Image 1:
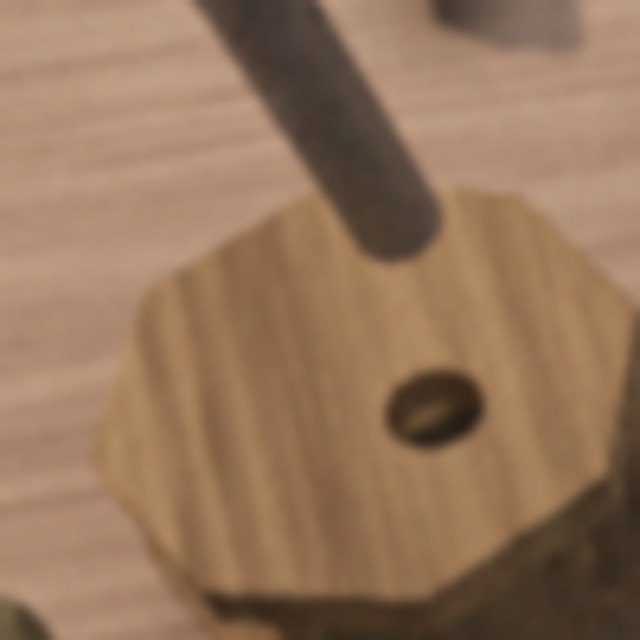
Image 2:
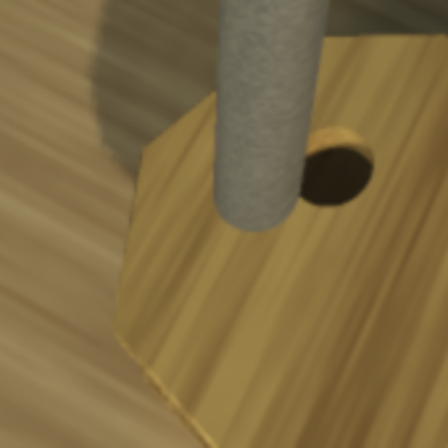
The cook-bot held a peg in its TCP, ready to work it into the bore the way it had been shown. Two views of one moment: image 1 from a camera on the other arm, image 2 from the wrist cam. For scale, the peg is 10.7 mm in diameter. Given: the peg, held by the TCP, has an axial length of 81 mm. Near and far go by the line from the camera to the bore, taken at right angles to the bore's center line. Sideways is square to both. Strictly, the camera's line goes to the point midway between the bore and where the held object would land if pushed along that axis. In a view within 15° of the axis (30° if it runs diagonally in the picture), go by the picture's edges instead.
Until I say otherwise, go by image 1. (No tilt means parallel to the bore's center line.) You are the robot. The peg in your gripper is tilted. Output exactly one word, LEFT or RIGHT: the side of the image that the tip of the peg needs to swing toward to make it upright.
LEFT
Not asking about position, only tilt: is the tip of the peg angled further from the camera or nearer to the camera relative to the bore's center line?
further
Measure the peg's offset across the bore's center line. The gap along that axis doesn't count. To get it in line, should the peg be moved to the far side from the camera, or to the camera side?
To the camera side, 12.5 mm.
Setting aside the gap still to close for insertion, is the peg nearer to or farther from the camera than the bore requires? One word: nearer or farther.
farther
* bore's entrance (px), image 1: [434, 409]
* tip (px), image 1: [399, 224]
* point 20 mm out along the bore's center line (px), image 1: [393, 297]
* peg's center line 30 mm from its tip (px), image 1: [288, 50]
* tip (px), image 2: [256, 191]
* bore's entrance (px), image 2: [331, 166]
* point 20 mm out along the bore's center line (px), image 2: [318, 103]
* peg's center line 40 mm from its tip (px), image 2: [271, 36]
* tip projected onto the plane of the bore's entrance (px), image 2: [273, 241]
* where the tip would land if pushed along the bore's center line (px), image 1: [434, 323]
